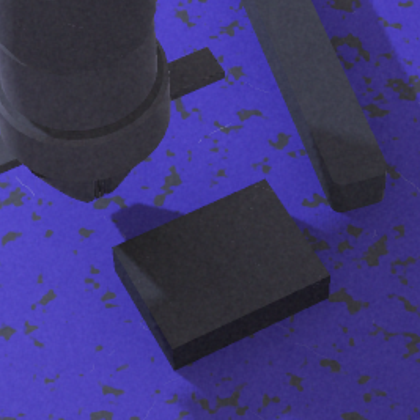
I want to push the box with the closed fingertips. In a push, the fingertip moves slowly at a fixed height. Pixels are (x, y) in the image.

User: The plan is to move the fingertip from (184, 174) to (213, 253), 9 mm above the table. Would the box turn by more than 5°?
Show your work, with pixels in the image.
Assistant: In the image, it goes mostly down.
The center of mass is at (220, 272).
The push's line passes through the center of mass.
Pushing down, through the center of mass, slides it with almost no turn.
Answer: No.
